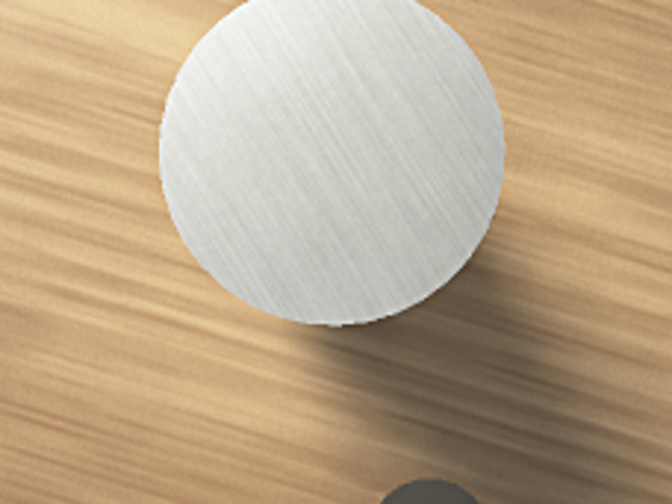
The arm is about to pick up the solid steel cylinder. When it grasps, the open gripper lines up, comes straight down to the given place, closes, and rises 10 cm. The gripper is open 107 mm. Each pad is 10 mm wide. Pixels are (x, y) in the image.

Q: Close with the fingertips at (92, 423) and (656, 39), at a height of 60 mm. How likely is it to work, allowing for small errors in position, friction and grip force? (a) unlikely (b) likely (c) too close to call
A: c
